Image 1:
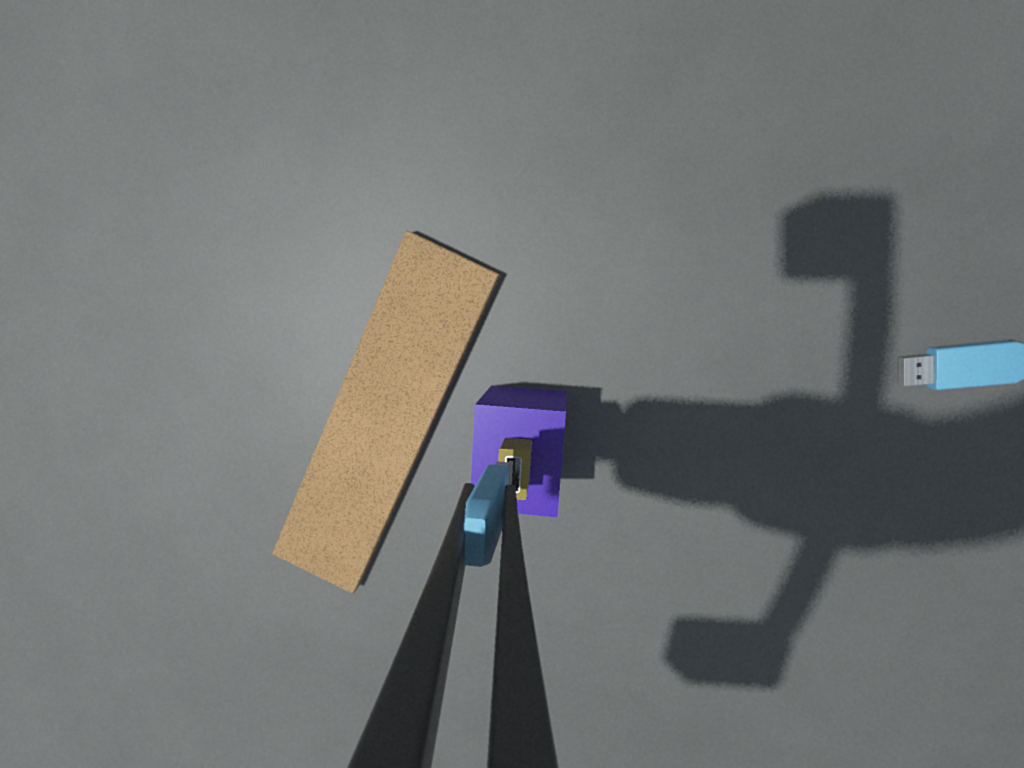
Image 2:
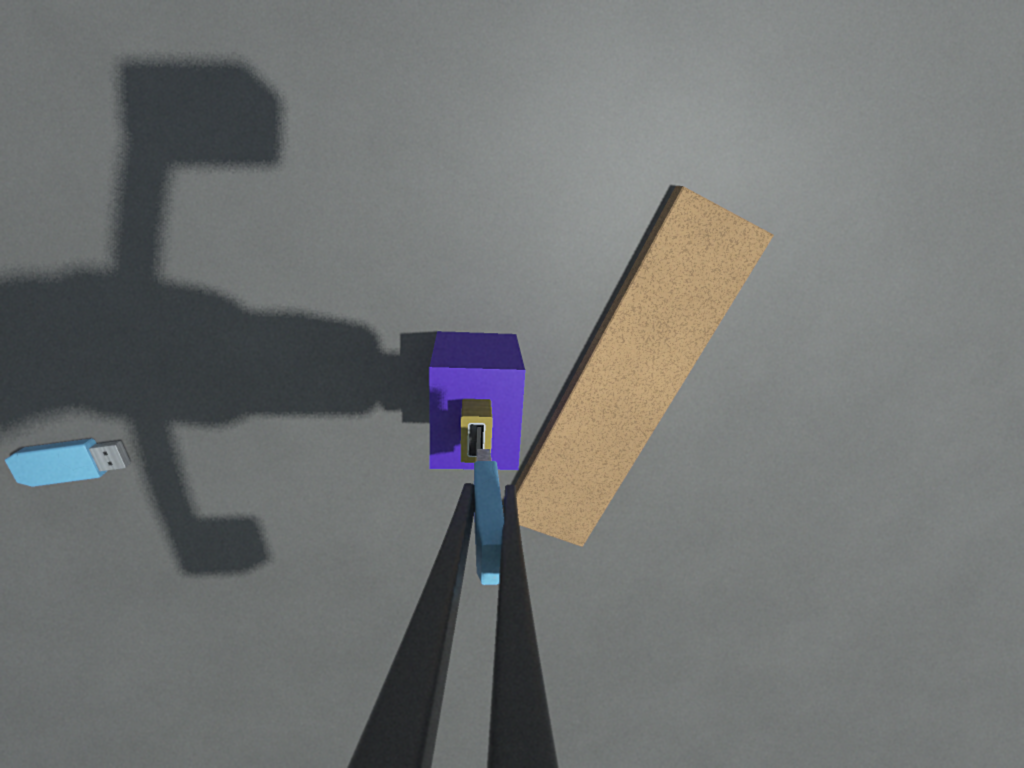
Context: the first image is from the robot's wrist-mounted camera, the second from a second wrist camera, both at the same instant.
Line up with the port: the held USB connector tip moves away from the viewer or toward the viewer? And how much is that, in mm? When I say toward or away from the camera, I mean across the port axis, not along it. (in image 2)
toward, 3 mm
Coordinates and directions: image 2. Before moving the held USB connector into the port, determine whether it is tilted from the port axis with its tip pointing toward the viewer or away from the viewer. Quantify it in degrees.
0°
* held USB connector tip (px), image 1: [502, 478]
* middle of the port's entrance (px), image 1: [512, 474]
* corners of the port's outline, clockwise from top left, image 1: [506, 457], [520, 458], [518, 491], [504, 490]
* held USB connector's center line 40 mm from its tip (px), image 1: [480, 528]
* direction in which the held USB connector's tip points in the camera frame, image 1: [0.12, -0.15, 0.98]
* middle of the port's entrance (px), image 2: [476, 440]
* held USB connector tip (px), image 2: [483, 464]
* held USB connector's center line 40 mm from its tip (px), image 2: [489, 542]
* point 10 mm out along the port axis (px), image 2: [476, 454]
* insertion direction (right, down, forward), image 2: [-0.07, -0.38, 0.92]
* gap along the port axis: 12 mm
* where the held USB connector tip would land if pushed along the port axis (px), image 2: [482, 446]
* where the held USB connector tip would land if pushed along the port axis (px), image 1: [506, 467]
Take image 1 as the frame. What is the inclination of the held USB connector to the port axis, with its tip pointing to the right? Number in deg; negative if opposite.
2
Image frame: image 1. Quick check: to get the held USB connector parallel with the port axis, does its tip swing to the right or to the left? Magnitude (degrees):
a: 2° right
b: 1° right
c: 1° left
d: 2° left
d
